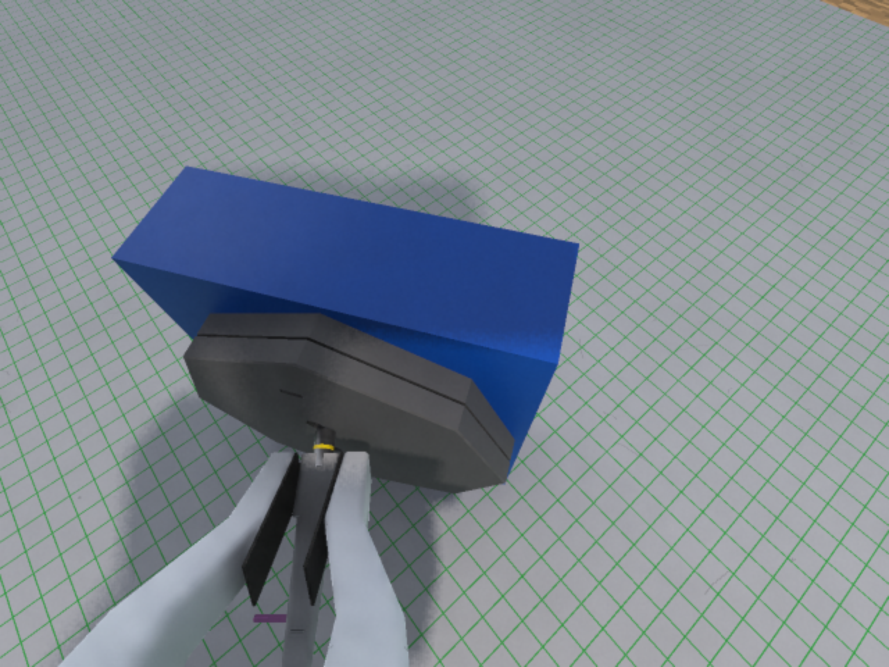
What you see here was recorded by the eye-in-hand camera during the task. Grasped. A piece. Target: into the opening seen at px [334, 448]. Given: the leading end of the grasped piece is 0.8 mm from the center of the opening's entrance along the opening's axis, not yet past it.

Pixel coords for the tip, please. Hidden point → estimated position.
(325, 431)

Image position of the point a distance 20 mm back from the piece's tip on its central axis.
(315, 517)

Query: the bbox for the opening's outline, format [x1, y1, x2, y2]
[325, 445, 342, 452]

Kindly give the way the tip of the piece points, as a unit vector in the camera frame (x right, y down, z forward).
[0.00, -0.87, 0.49]

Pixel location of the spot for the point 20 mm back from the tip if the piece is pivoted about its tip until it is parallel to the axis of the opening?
(291, 513)

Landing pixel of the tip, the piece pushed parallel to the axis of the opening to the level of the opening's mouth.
(327, 428)

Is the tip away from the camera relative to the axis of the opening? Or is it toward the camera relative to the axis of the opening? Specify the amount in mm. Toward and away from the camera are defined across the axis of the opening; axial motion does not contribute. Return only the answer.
20.5 mm toward

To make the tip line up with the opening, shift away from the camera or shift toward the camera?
Away

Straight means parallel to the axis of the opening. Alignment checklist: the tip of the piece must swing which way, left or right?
right

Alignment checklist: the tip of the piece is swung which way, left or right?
left

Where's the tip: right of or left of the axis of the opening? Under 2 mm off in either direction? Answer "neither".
Left
